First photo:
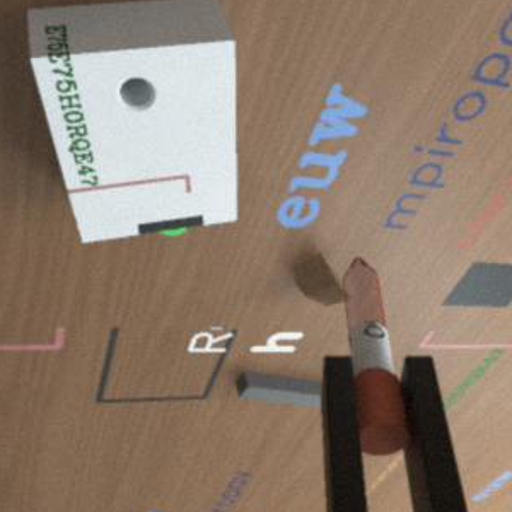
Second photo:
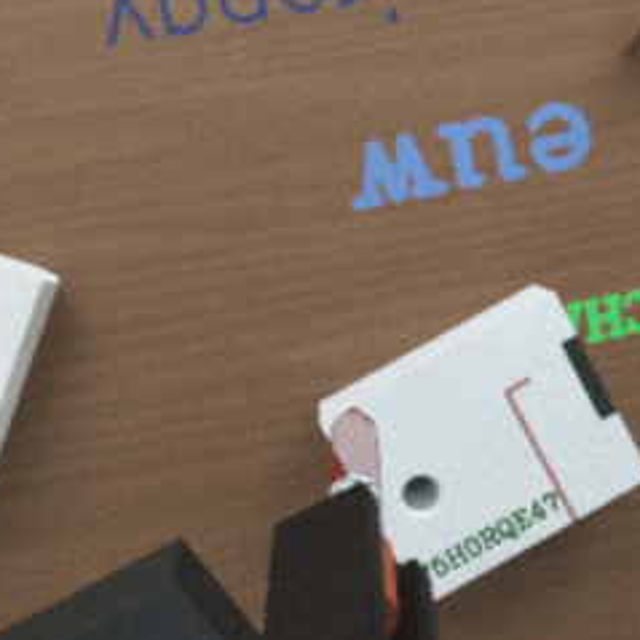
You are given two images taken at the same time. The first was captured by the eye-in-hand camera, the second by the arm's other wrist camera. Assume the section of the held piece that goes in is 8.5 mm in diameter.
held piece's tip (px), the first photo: [357, 260]
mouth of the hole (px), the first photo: [136, 94]
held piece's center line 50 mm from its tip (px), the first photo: [378, 416]
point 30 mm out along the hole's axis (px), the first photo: [150, 154]
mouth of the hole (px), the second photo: [421, 495]
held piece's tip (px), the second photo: [353, 412]
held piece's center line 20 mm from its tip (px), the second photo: [355, 471]
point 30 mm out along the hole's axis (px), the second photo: [433, 530]
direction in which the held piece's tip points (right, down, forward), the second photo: [-0.09, -0.38, 0.92]
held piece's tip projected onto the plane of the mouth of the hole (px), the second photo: [344, 351]
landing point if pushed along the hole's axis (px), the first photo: [276, 82]
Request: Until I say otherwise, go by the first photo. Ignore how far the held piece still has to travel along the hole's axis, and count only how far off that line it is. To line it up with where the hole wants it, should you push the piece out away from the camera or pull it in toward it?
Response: Pull in
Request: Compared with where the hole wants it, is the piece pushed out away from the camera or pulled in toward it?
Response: Pushed out
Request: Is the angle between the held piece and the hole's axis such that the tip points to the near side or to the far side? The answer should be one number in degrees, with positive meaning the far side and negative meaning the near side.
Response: 13.2
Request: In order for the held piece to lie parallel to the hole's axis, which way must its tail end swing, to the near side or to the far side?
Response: far side
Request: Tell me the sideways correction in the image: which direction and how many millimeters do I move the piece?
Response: Left, 43 mm
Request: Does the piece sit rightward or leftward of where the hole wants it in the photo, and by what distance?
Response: Rightward, 43 mm
